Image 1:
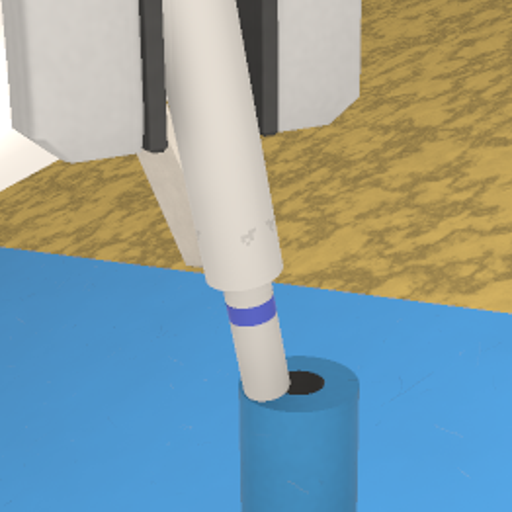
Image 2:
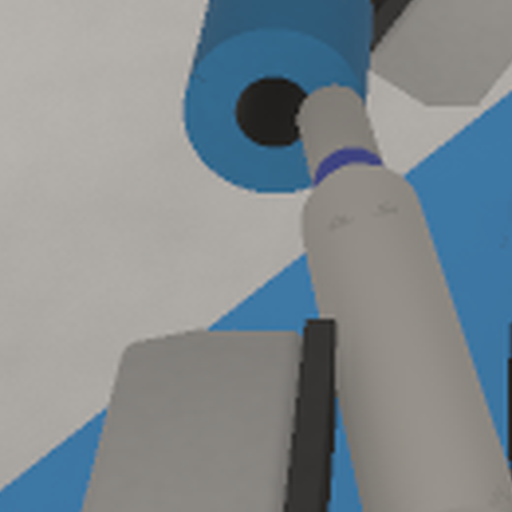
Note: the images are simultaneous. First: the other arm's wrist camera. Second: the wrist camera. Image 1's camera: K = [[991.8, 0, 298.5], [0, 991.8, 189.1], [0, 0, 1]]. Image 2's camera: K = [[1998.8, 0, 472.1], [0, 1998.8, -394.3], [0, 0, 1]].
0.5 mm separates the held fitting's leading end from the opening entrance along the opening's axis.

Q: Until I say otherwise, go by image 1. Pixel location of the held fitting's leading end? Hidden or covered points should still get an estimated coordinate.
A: (267,388)
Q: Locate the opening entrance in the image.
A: (298,382)
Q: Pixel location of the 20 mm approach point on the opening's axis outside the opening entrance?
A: (298,148)
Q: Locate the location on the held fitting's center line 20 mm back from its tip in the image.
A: (222,160)
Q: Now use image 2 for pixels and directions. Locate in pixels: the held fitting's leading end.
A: (331,115)
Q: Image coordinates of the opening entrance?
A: (274,112)
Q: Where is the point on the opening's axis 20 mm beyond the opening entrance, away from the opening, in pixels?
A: (238,330)
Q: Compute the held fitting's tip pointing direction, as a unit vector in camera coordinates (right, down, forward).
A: [-0.20, -0.24, 0.95]
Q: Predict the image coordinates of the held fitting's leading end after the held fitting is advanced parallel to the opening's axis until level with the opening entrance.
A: (332,111)
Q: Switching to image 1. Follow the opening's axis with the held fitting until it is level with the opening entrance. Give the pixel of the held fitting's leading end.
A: (267,393)
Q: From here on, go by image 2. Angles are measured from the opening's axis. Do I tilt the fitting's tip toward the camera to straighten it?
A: Yes.
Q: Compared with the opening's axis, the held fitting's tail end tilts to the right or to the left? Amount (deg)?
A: 11° right
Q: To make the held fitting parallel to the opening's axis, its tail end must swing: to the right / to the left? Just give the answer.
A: Left
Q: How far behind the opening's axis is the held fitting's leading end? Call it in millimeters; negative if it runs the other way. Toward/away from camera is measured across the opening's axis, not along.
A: -0.5
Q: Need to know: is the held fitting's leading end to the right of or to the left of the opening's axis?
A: Right
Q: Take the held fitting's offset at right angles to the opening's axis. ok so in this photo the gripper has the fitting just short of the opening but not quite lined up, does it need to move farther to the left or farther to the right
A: farther to the left
